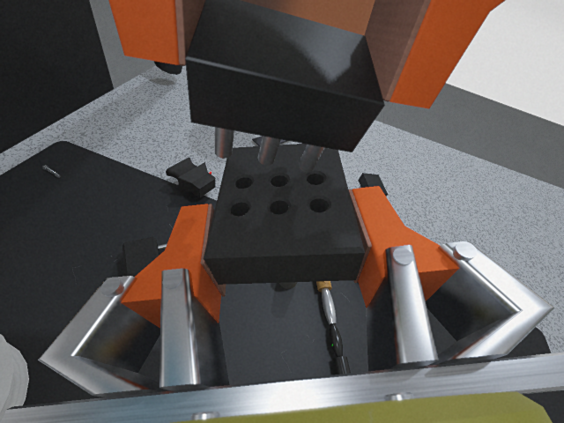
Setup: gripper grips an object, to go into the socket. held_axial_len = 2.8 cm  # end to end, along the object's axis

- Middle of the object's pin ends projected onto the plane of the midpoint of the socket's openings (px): (271, 177)
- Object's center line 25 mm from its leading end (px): (288, 60)
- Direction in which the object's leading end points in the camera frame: [-0.23, 0.47, 0.85]
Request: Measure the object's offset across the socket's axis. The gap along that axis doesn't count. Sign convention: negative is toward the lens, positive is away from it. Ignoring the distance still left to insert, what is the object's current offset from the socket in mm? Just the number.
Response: 7
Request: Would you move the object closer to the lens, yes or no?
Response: Yes
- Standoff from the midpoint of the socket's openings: 13 mm
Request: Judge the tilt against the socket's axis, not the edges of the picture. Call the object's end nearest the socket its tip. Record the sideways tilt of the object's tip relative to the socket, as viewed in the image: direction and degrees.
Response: Left, 16°
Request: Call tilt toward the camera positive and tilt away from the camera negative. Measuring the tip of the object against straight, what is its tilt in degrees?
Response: -14°
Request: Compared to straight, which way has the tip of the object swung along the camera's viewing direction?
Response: Away from the camera
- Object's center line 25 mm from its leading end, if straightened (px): (254, 46)
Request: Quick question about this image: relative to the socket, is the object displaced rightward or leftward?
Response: It's displaced leftward.
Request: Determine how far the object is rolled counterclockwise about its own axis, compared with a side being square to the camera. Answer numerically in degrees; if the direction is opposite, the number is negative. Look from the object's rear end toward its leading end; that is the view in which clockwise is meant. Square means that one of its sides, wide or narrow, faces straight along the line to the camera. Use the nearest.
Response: 8
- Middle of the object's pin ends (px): (266, 143)
